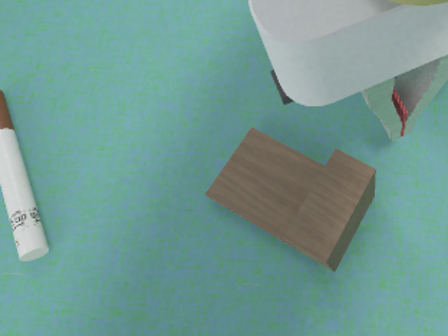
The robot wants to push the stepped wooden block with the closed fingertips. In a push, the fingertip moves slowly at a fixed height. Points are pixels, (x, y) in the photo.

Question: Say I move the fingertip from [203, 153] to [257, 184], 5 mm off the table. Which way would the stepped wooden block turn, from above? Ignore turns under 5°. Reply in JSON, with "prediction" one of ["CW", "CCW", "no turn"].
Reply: {"prediction": "no turn"}
